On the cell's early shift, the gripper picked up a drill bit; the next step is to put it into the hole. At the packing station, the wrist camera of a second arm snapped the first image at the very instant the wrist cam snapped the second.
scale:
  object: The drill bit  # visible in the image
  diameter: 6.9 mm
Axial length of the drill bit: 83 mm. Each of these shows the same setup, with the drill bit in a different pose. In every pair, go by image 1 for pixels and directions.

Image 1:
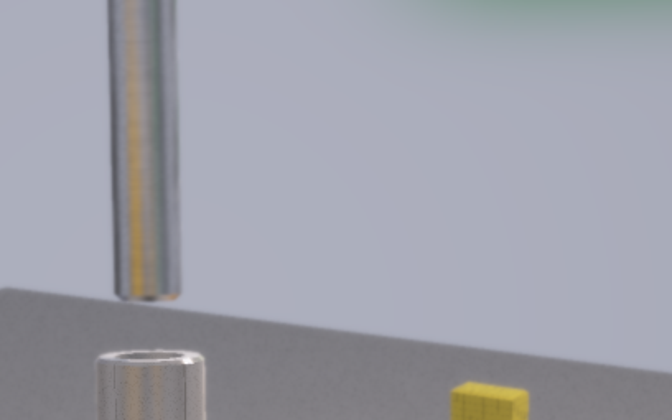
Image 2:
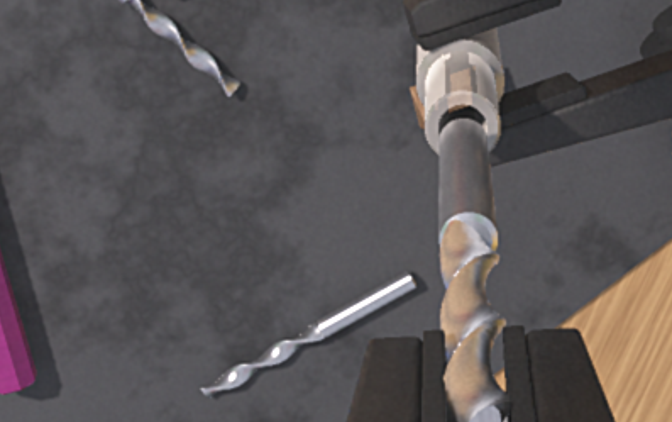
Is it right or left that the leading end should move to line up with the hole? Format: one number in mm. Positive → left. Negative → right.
0.0
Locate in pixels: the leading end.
x=148, y=300

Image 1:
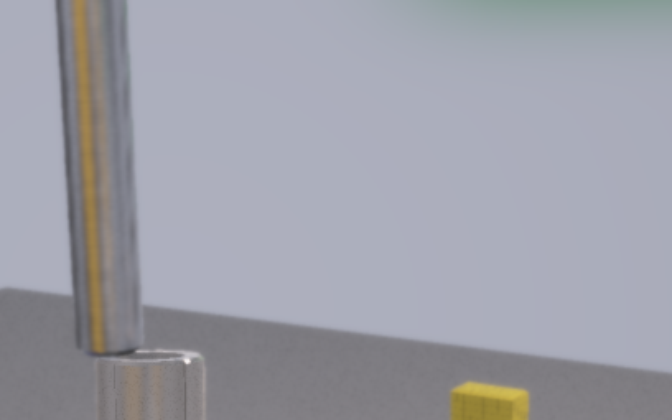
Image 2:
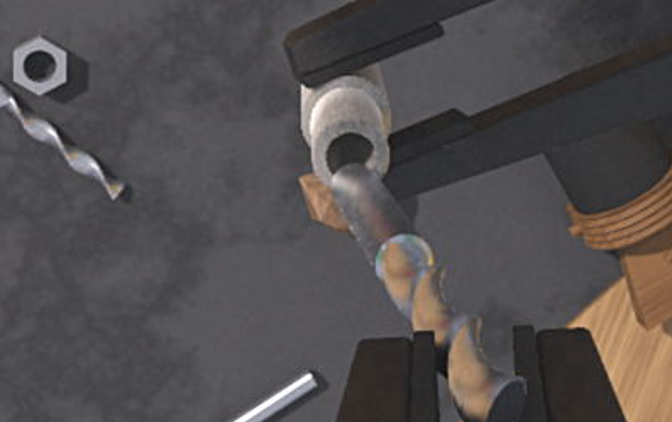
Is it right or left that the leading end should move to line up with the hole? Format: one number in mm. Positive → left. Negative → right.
-3.9
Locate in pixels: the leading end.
x=110, y=350

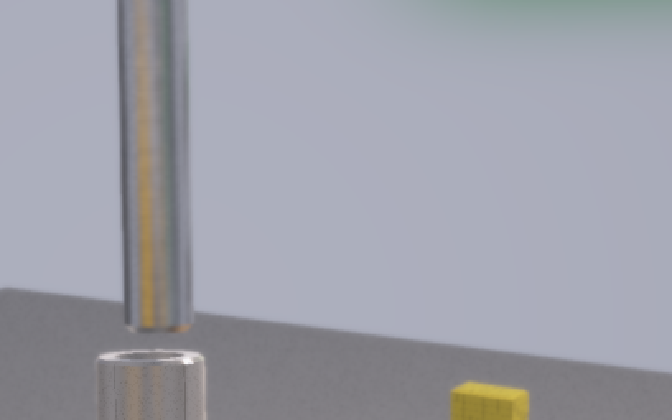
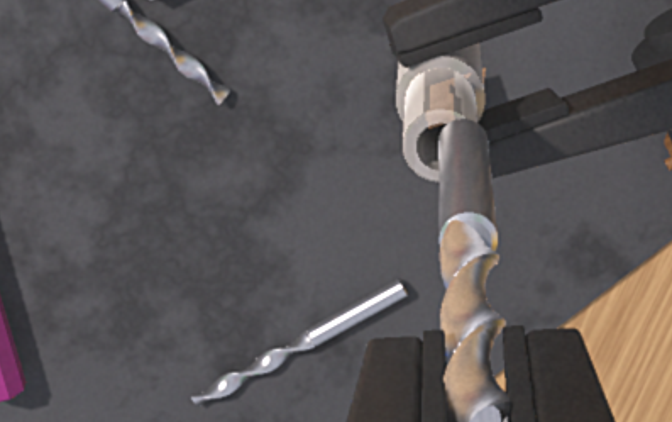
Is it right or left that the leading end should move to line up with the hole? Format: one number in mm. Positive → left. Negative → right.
1.0
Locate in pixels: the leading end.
x=159, y=330
